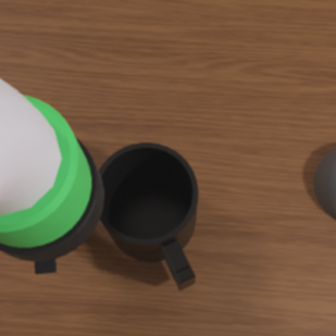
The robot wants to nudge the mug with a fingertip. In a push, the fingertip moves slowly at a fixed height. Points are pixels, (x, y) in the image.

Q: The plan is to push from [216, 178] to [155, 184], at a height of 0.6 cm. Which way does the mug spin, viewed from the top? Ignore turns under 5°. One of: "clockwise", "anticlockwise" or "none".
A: anticlockwise
